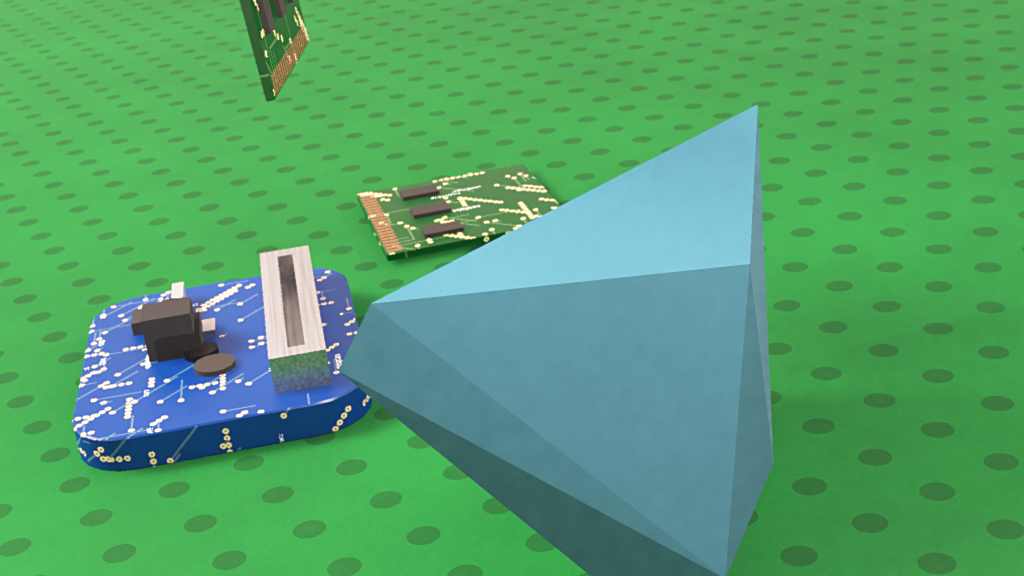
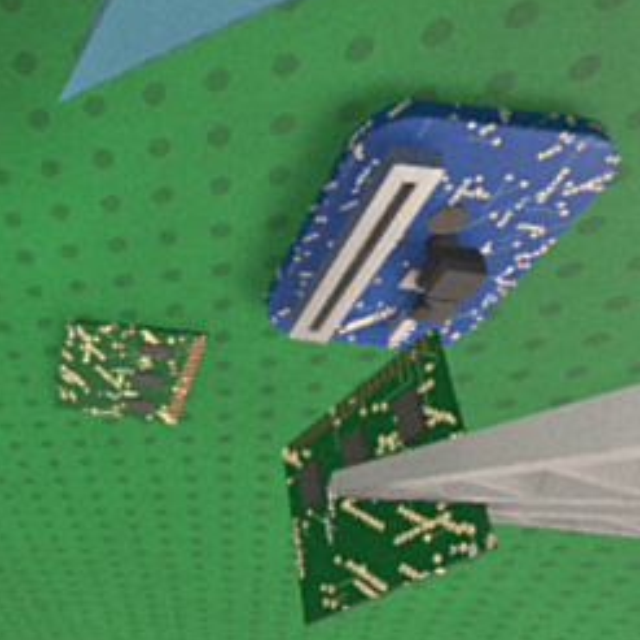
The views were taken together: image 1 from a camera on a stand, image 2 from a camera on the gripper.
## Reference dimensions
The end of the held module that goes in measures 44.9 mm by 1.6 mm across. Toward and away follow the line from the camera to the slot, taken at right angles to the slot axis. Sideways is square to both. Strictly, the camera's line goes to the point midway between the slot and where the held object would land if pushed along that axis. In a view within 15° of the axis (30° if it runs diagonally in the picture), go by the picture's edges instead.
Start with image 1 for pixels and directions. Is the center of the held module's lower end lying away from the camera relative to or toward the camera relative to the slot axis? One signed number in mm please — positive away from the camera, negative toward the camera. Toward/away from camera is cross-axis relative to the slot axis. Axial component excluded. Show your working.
Image 1: leading end at (289, 69), slot at (290, 297)
Image 2: leading end at (349, 396), slot at (356, 265)
Let g be the gap along the axis, d the offset away from image 1's camera, and s the offset to the right in image 1
s ≈ 7.3 mm
In image 1 it looks 40.4 mm out along the axis: 0.93 g + 0.38 d - 0.01 s = 40.4
In image 2 it looks -4.4 mm across the axis (right is positive): -0.51 d - 0.86 s = -4.4
Solving: g = 45.0 mm, d = -3.7 mm
=> -3.7
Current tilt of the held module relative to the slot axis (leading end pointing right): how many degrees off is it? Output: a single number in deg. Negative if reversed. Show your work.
Leading end at (289, 69)
10 mm back along its center line: (275, 15)
If it were straight, that would be at (280, 15)
The difference has a component of 4.6 px left
At about 5.66 px/mm, that's 4.6 / 5.66 = 0.8 mm
Its rear end leans asin(0.8 / 10) = 5° that way, so its leading end points right
=> 5
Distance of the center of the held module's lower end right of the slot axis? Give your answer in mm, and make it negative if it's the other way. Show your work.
Leading end at (289, 69), slot at (290, 297)
Gap along the axis ≈ 45.2 mm
Pushed straight in, it lands at (328, 297)
Its miss has a component of 38.0 px right
Scale that way ≈ 5.22 px/mm
Offset = 38.0 / 5.22 = 7.3 mm
=> 7.3
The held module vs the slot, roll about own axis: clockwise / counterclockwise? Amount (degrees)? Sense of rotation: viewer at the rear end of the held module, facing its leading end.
clockwise, 10°
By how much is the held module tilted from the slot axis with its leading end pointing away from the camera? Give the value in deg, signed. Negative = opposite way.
-3
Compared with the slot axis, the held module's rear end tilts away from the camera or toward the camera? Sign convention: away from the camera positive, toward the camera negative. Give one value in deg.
3
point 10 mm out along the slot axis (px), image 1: (281, 249)
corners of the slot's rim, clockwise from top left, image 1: (277, 256), (292, 254), (304, 344), (287, 347)
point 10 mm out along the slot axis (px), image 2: (360, 294)
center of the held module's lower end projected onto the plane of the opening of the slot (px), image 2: (332, 249)
